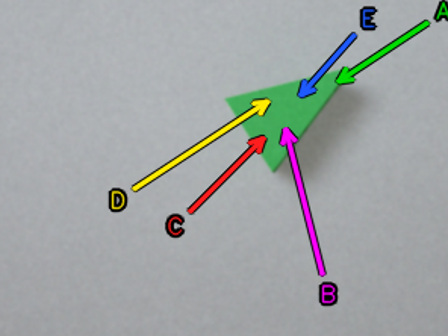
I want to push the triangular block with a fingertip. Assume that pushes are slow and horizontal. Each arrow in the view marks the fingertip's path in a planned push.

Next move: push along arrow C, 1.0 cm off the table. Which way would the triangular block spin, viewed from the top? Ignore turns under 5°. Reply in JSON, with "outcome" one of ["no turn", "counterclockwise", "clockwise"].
{"outcome": "no turn"}
